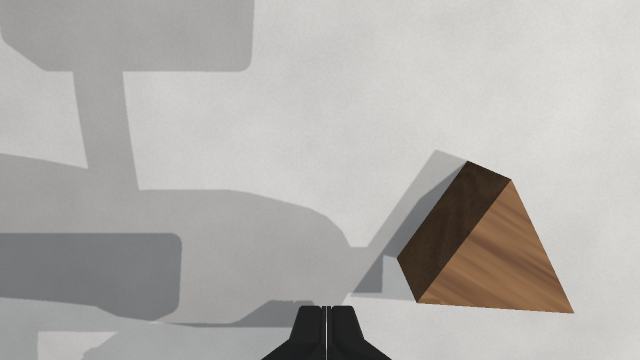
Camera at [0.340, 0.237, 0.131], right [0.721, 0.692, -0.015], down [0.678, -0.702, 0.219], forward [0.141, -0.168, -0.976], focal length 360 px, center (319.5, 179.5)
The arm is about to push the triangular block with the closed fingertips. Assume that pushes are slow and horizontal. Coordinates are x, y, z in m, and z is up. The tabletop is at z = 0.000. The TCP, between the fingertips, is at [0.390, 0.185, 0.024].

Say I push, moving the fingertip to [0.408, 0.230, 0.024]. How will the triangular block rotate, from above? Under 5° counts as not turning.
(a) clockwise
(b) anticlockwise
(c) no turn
c

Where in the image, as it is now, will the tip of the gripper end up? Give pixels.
[461, 267]

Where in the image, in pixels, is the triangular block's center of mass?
[478, 246]
